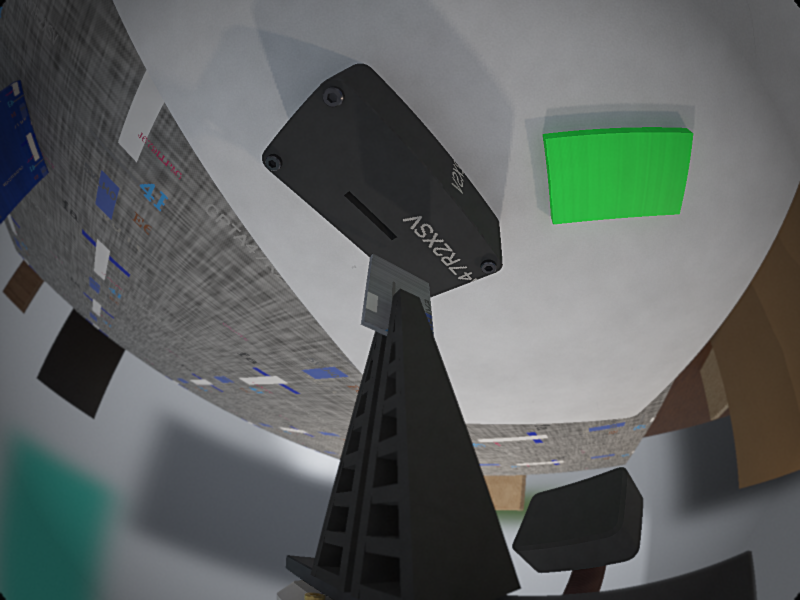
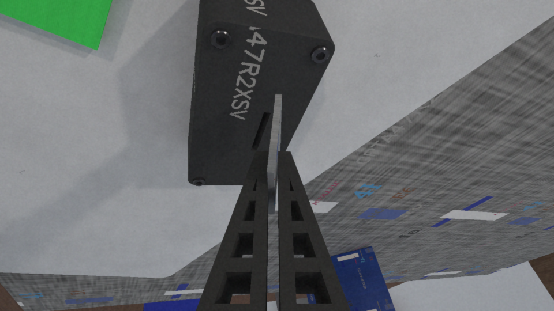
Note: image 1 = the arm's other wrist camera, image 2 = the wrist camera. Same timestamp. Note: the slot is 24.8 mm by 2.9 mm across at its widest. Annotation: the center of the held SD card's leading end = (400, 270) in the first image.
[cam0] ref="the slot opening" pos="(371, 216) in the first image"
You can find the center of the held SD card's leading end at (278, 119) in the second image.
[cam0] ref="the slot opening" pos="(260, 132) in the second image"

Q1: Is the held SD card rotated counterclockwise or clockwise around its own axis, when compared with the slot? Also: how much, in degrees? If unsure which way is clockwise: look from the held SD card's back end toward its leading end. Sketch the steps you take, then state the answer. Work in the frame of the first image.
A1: Across its leading end, its midline runs from (371, 255) to (427, 284)
Matched to the slot, that would run from (377, 249) to (420, 289)
So it's rolled about 16° counterclockwise
So: Counterclockwise, 16°
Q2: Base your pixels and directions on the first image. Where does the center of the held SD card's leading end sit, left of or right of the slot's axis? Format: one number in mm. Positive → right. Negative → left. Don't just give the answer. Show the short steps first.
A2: Leading end at (400, 270), slot at (371, 216)
Gap along the axis ≈ 10.3 mm
Pushed straight in, it lands at (405, 250)
Its miss has a component of 42.4 px right
Scale that way ≈ 2.73 px/mm
Offset = 42.4 / 2.73 = 15.5 mm
So: +15.5
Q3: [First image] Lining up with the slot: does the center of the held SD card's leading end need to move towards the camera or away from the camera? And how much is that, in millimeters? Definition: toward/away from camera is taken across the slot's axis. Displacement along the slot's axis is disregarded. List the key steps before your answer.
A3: The first image: leading end at (400, 270), slot at (371, 216)
The second image: leading end at (278, 119), slot at (260, 132)
Let g be the gap along the axis, d the offset away from the first image's camera, and s the offset to the right in the first image
s ≈ 15.5 mm
In the first image it looks 13.9 mm out along the axis: 0.64 g + 0.76 d - 0.08 s = 13.9
In the second image it looks -3.5 mm out along the axis: 0.76 g - 0.15 d - 0.63 s = -3.5
Solving: g = 10.4 mm, d = 11.1 mm
So: Towards, 11.1 mm
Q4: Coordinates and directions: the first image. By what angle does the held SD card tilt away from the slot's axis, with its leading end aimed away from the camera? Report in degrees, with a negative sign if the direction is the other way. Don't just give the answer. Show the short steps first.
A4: Leading end at (400, 270)
10 mm back along its center line: (400, 288)
If it were straight, that would be at (395, 291)
The difference has a component of 3.9 px towards the camera
At about 1.87 px/mm, that's 3.9 / 1.87 = 2.1 mm
Its back end leans asin(2.1 / 10) = 12° that way, so its leading end points away from the camera
So: +12
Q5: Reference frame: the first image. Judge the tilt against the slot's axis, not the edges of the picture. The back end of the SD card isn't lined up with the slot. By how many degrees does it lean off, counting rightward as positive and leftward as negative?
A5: +7°
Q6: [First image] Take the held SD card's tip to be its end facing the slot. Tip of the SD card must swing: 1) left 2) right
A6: 2
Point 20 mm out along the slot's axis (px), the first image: (356, 255)
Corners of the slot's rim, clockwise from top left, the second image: (263, 112), (270, 112), (256, 150), (250, 150)
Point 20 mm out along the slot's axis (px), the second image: (267, 171)
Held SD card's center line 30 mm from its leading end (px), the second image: (271, 189)
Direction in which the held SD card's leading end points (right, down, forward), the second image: [0.08, -0.78, 0.62]
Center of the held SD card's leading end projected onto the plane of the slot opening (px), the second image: (273, 100)
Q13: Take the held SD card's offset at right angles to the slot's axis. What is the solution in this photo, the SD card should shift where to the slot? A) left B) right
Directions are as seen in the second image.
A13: A
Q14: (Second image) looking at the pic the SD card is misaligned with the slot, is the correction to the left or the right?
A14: to the left
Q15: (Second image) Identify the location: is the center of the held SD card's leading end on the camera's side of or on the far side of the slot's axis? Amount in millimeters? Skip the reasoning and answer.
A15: Camera's side, 17.4 mm
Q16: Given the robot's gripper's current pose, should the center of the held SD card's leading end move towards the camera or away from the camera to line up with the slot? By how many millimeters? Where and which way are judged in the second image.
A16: Away, 17.4 mm
